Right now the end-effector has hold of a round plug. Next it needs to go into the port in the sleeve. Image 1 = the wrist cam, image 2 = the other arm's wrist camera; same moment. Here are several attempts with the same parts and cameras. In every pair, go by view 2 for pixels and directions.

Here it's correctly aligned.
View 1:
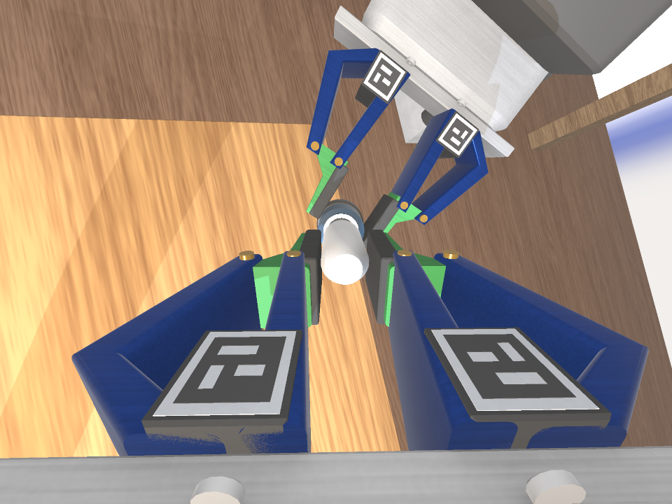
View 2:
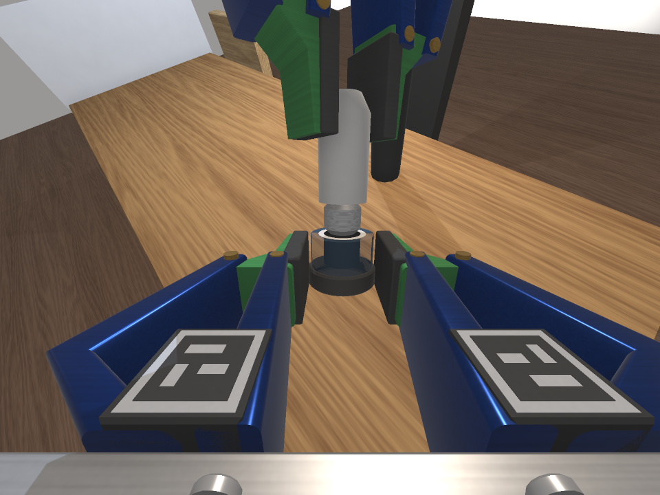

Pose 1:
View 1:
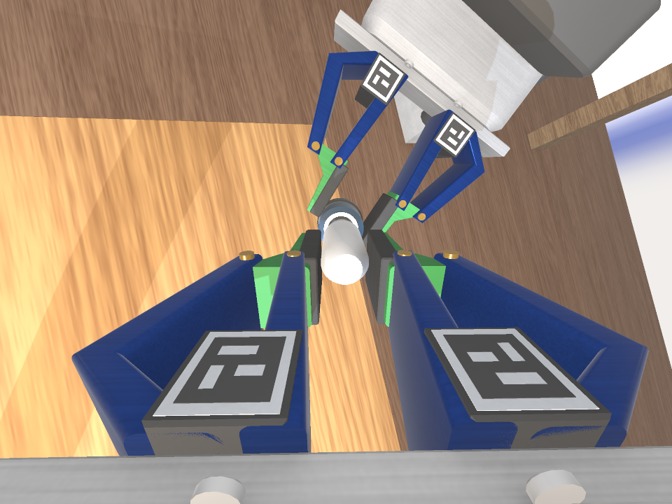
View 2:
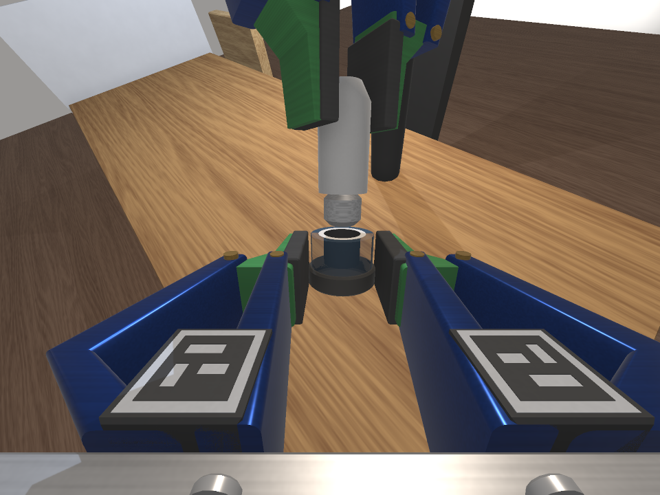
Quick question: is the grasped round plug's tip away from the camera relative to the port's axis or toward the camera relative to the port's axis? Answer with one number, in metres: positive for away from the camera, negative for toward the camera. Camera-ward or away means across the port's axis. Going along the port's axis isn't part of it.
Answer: 0.000
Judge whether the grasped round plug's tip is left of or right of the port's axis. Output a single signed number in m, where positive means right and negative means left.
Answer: 0.000
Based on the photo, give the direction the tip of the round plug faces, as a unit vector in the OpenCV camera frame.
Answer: [0.00, 0.95, 0.31]

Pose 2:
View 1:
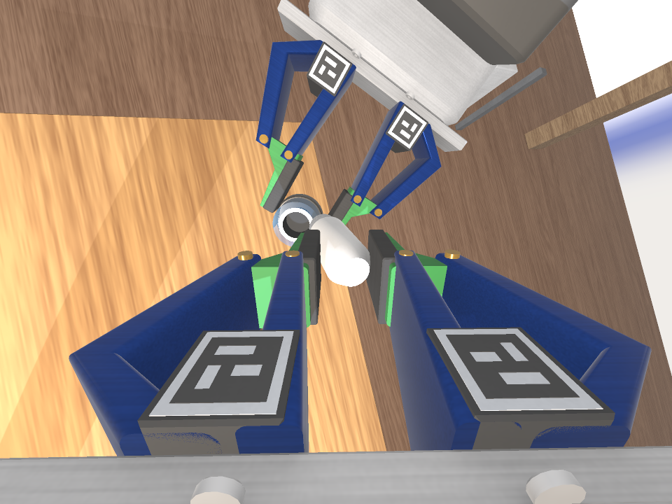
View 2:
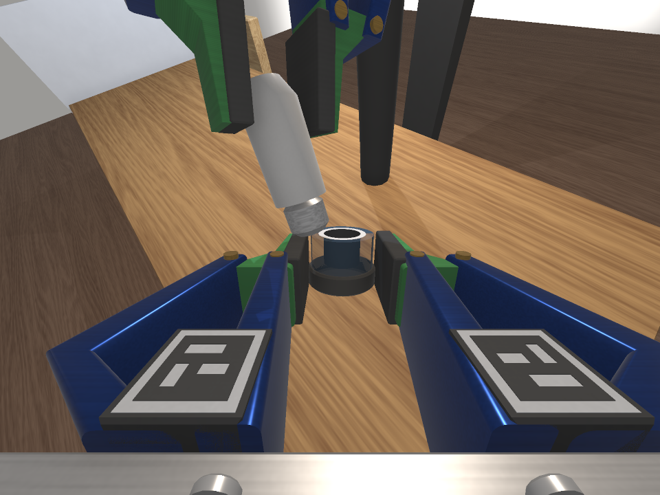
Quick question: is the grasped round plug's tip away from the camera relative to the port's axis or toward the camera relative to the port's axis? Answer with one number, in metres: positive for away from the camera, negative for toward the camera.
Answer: -0.009
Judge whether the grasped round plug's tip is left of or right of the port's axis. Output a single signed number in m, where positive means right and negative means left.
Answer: -0.013
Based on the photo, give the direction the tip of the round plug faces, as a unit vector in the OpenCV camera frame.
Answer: [0.29, 0.89, 0.35]
